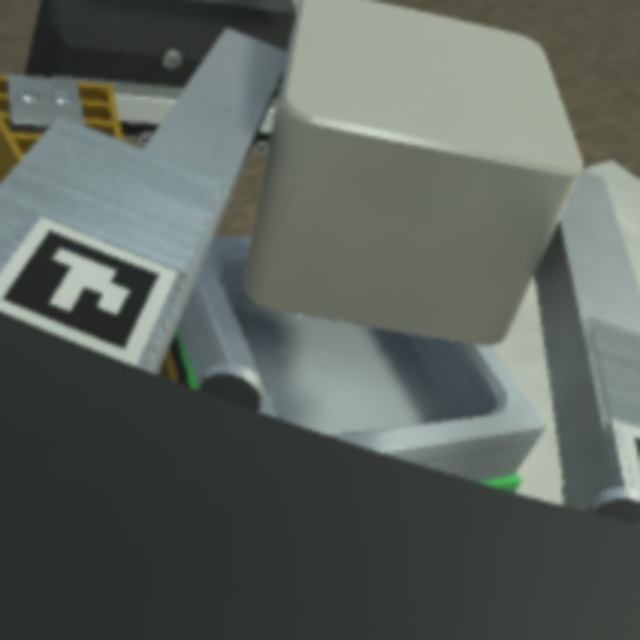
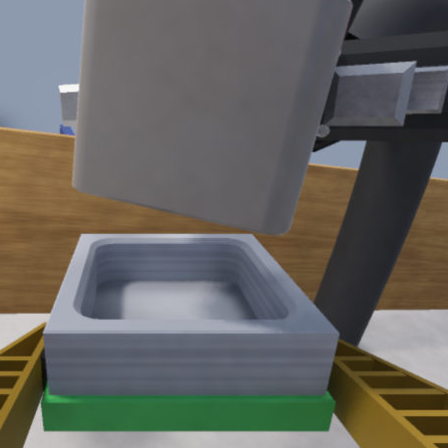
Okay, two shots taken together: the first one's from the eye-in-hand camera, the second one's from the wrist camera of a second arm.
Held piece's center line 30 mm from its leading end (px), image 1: (421, 100)
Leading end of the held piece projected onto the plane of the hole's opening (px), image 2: (189, 271)
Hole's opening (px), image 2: (175, 269)
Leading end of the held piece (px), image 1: (376, 243)
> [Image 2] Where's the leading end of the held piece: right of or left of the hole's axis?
Right
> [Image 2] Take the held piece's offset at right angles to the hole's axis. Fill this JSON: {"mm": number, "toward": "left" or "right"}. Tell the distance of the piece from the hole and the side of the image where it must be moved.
{"mm": 4, "toward": "left"}
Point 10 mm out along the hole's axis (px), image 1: (377, 292)
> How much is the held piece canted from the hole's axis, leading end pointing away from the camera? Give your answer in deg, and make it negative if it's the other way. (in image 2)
-1.9
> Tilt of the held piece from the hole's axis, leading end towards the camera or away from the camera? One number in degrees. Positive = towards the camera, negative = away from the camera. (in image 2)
1.9
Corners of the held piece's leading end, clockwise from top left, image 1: (269, 153), (480, 195), (505, 349), (243, 304)
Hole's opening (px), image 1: (359, 331)
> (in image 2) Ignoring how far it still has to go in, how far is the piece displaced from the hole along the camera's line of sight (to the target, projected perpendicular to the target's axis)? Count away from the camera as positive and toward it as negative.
-1 mm
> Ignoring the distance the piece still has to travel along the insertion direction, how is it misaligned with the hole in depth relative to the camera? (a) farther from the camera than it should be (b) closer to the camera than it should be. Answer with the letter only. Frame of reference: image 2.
b
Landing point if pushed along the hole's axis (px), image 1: (341, 326)
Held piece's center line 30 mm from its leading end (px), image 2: (219, 54)
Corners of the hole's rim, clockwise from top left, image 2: (96, 239), (239, 239), (298, 315), (76, 315)
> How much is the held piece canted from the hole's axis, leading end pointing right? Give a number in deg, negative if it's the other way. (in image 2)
-6.9
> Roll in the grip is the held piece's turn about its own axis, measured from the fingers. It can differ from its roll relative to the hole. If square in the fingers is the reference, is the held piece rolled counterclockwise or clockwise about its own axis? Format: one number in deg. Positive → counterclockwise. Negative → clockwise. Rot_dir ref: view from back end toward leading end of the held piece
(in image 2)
6.2
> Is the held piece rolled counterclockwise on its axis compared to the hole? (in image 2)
No
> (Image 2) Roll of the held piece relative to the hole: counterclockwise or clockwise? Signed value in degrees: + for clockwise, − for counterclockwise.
24.0
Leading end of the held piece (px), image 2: (194, 194)
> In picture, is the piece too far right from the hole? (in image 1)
No
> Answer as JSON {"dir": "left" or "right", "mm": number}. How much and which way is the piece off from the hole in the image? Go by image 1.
{"dir": "left", "mm": 4}
